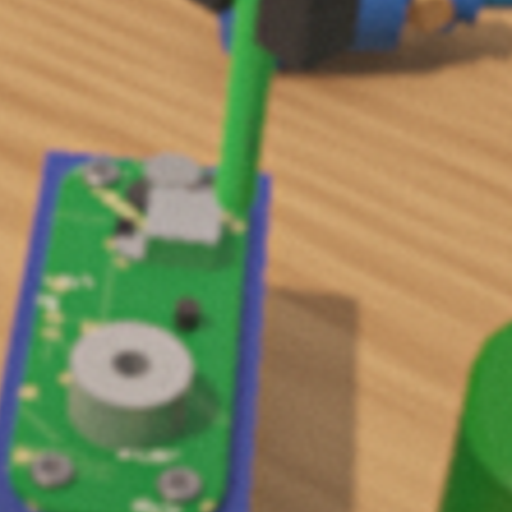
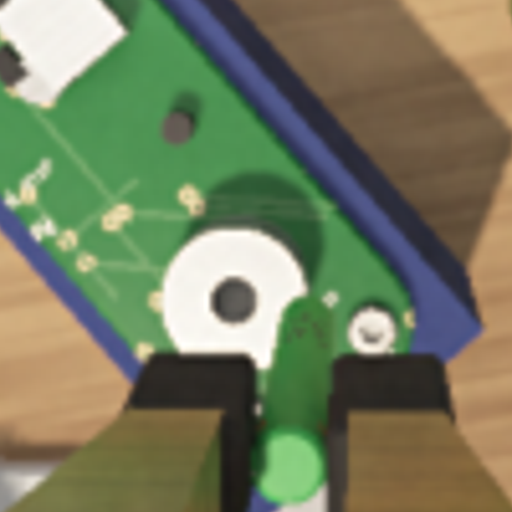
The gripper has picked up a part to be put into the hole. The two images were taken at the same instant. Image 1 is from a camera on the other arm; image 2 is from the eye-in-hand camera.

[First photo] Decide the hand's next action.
Shift the part 9.7 mm left and 1.7 mm farther from the camera. Then guide it straight in.
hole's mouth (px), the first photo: [131, 363]
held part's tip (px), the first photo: [234, 200]
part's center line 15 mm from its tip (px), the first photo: [248, 92]
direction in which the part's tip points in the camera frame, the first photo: [-0.02, 0.74, 0.67]
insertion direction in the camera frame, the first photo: [-0.02, 0.75, 0.66]
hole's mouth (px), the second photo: [234, 301]
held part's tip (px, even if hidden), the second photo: [307, 321]
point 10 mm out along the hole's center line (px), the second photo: [224, 327]
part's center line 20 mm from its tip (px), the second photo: [297, 399]
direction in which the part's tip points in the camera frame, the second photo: [0.00, 0.01, 1.00]
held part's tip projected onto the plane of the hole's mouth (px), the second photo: [319, 250]
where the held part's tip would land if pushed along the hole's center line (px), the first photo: [211, 383]
